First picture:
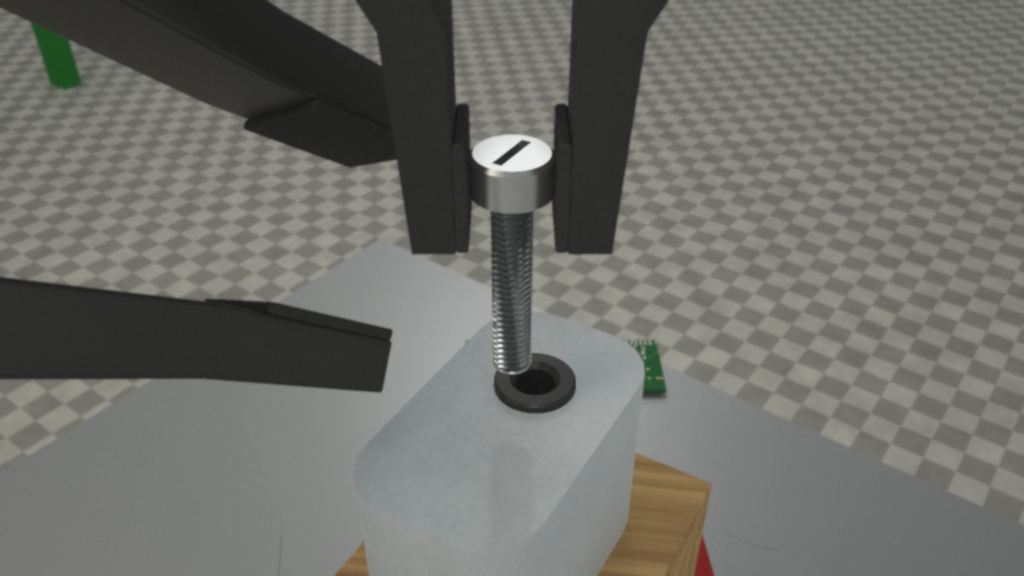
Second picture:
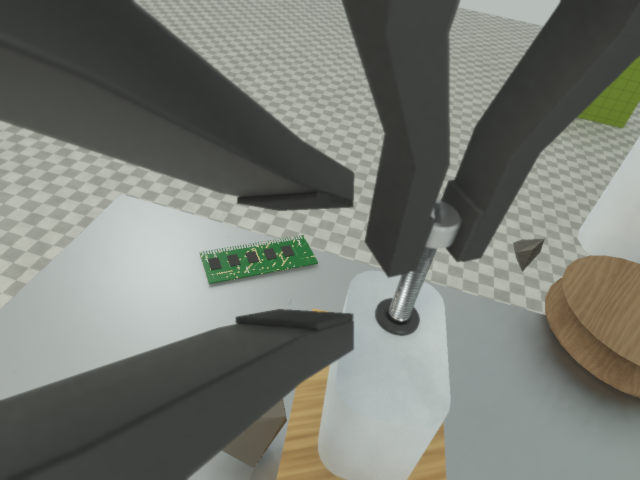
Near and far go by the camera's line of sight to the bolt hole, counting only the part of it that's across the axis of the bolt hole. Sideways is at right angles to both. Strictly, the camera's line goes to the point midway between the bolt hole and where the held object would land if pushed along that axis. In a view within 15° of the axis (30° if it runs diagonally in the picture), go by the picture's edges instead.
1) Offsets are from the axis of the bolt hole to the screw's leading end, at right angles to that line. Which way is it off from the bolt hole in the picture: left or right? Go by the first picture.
Left

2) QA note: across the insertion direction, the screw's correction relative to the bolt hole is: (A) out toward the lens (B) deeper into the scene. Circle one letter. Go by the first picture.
B

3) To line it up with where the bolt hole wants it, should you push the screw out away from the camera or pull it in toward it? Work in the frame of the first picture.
Push out
